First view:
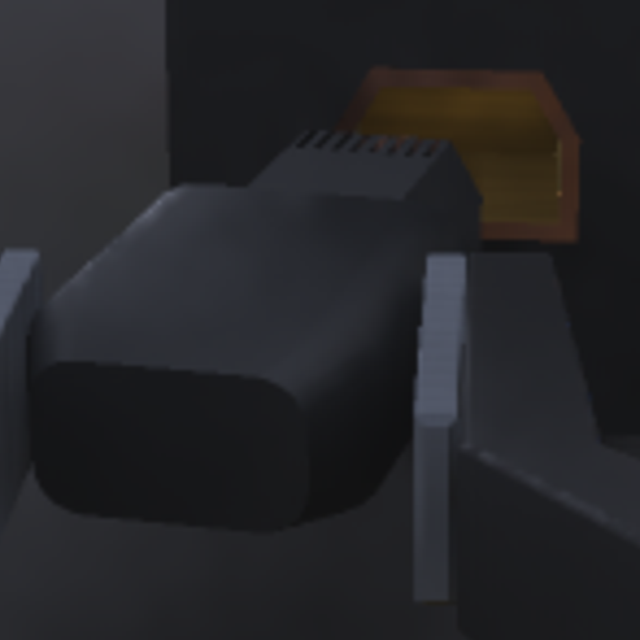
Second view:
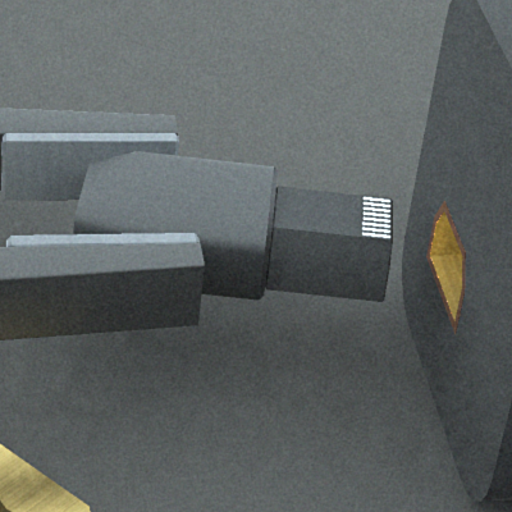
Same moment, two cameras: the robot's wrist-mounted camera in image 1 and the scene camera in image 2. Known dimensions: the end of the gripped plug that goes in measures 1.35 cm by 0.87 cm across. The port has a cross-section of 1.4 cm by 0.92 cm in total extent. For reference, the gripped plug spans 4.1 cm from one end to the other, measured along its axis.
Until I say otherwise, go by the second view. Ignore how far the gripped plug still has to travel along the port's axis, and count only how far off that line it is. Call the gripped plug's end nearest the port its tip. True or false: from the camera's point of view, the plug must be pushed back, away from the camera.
False

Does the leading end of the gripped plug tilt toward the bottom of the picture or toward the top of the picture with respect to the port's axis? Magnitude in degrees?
Down, 7°

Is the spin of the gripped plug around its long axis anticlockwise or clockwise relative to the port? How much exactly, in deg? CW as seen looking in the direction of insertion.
Anticlockwise, 1°

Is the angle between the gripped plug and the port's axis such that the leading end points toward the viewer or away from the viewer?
Toward

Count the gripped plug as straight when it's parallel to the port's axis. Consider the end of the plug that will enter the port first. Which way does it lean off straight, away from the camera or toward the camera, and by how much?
Toward the camera, 10°

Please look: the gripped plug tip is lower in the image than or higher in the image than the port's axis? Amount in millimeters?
Higher, 2.2 mm

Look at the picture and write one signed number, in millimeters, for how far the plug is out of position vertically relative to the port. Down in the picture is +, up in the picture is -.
-2.2 mm
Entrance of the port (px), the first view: (455, 155)
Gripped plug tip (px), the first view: (379, 199)
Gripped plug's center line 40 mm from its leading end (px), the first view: (174, 439)
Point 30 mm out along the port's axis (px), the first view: (445, 311)
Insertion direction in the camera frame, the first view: [-0.02, -0.37, 0.93]
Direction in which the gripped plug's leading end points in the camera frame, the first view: [0.19, -0.37, 0.91]
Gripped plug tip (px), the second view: (388, 245)
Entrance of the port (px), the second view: (447, 260)
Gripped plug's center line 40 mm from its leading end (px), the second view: (89, 212)
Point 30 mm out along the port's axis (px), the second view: (223, 265)
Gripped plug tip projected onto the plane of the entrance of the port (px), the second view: (438, 244)
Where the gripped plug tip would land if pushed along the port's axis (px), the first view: (384, 167)

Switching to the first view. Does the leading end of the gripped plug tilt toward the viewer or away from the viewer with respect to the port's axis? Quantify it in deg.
Toward, 2°

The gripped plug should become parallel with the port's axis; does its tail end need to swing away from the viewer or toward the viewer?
Toward
